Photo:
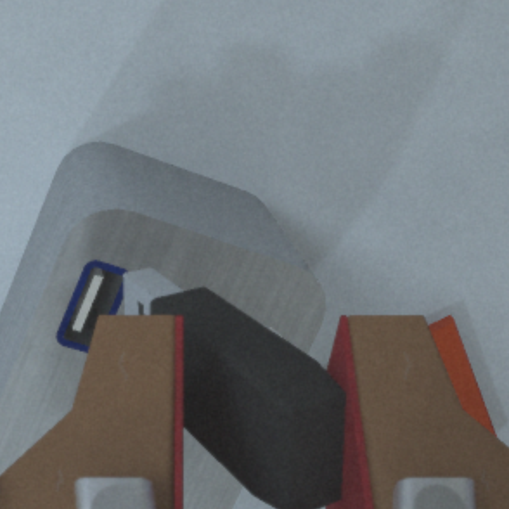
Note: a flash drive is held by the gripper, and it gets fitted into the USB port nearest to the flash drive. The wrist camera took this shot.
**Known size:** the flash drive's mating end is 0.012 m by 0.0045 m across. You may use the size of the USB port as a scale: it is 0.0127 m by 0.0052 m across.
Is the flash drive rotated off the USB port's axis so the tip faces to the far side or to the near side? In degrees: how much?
far side, 1 degree
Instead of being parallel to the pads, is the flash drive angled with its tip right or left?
left
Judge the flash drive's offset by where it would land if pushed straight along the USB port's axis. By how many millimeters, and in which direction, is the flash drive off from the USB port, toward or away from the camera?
2.9 mm toward the camera
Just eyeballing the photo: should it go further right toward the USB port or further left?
It should go further left.
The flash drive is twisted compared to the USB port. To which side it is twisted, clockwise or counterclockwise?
Counterclockwise
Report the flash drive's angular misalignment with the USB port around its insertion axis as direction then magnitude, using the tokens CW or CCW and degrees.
CCW 23
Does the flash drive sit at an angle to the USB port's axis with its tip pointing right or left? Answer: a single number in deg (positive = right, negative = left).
-20
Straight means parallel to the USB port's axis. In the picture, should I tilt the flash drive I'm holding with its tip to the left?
No
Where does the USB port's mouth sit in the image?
(93, 307)
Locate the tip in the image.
(138, 309)
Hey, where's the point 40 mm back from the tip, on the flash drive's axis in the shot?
(306, 445)
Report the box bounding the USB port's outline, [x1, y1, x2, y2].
[62, 266, 124, 347]
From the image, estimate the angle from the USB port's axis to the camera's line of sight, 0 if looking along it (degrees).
27 degrees
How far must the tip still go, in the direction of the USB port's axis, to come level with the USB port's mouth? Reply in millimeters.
9.0 mm
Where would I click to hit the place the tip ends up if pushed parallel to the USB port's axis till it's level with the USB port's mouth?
(131, 281)
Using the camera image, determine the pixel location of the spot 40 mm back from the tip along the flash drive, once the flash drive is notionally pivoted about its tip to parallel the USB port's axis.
(183, 494)
